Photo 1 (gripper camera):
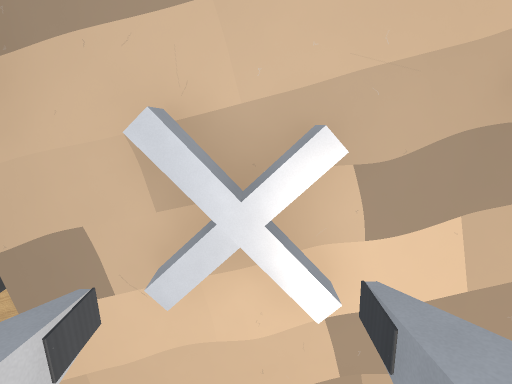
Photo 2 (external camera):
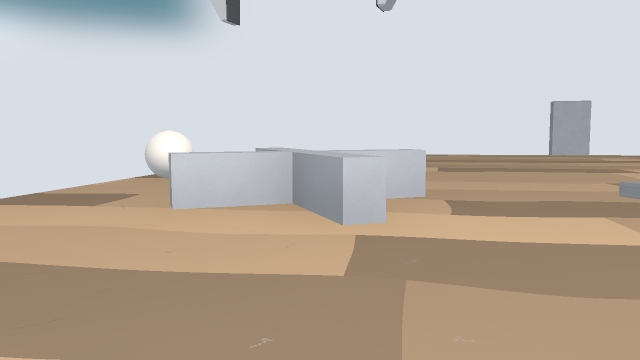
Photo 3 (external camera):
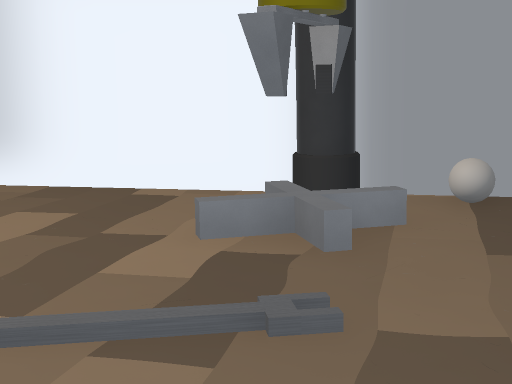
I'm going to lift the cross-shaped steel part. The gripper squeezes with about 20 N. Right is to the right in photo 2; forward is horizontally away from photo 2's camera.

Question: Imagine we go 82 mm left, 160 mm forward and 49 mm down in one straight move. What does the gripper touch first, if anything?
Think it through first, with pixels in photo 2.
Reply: Path of the gripper's tip: (302, 16) to (215, 116)
Height above the table: 102 mm to 53 mm
Nothing is in the way.
Answer: Nothing
